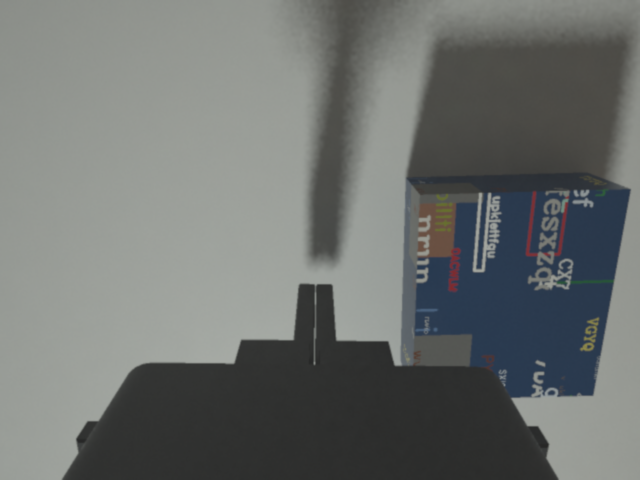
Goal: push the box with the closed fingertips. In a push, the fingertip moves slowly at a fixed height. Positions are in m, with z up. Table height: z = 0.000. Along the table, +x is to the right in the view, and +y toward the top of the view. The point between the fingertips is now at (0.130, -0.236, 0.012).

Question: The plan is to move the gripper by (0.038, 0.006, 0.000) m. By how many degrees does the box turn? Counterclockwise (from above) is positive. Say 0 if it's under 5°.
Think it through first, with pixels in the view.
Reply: The push goes from (315, 316) to (441, 298).
In the view, it goes mostly right.
The center of mass is at (499, 286).
The push's line passes through the center of mass.
Pushing right, through the center of mass, slides it with almost no turn.
Answer: 0
